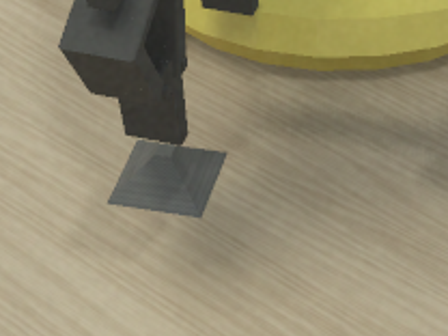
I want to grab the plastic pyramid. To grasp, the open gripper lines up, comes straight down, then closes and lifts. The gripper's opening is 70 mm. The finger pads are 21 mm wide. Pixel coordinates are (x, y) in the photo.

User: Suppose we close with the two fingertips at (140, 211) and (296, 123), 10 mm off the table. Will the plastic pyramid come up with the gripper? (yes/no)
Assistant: no
